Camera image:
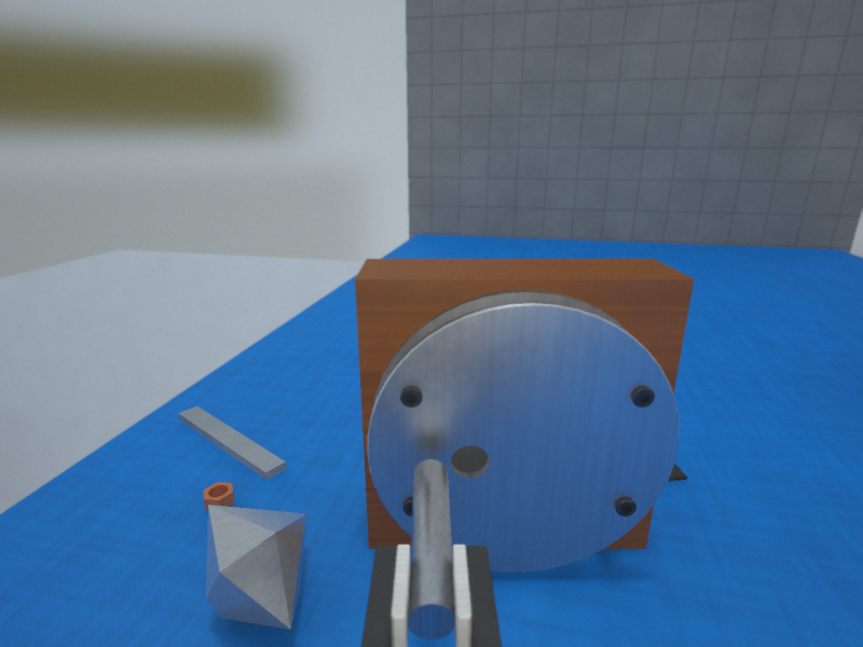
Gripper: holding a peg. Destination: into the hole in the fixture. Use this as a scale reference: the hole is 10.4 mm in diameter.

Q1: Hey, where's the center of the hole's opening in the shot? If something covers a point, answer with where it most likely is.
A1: x=470, y=462
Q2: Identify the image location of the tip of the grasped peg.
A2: x=430, y=473
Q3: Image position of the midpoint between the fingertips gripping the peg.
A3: x=431, y=566
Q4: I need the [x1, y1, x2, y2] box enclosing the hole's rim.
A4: [451, 445, 489, 478]
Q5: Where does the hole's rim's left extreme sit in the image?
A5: x=450, y=463
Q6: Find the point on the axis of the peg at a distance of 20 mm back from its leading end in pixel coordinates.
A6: x=431, y=530
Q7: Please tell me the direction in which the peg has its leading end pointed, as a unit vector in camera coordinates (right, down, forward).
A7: [0.00, -0.33, 0.94]
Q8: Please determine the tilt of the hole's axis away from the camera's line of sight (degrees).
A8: 35
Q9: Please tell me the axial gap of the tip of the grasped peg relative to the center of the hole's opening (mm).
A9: 7.0
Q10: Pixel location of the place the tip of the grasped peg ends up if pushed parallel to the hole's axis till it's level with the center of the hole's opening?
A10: x=430, y=457
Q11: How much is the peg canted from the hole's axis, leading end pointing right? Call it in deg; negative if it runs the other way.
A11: 0
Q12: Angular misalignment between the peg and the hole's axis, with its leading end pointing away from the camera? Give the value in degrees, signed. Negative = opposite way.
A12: 0
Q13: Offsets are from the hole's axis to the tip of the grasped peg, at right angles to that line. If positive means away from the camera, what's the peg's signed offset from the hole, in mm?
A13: -2.1 mm
